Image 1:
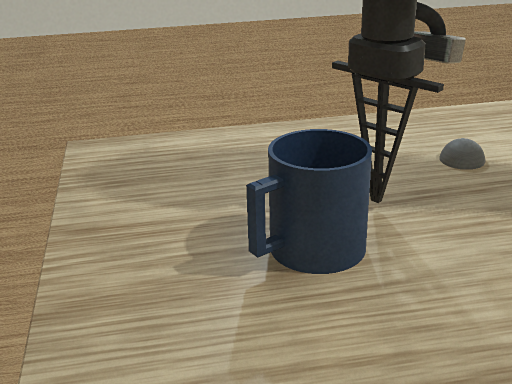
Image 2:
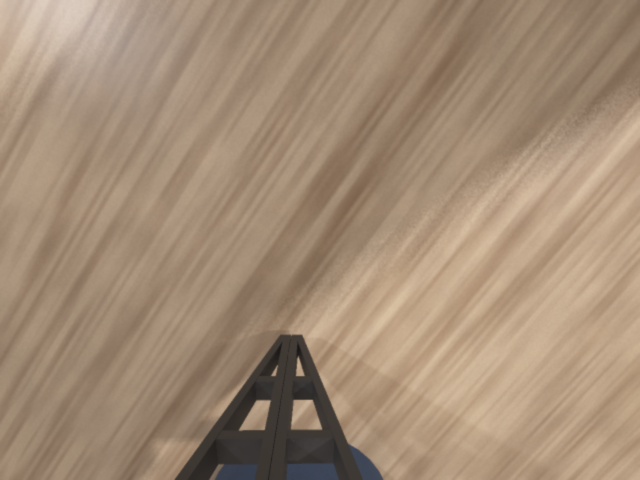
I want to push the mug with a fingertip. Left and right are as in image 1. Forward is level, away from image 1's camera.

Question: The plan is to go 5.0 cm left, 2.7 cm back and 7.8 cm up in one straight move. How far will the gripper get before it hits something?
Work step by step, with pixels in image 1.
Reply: Path of the gripper's tip: (376, 200) to (329, 138)
Height above the table: 0.9 cm to 8.7 cm
After 8.2 cm, a finger hits the mug at (343, 131).
Answer: About 8.2 cm
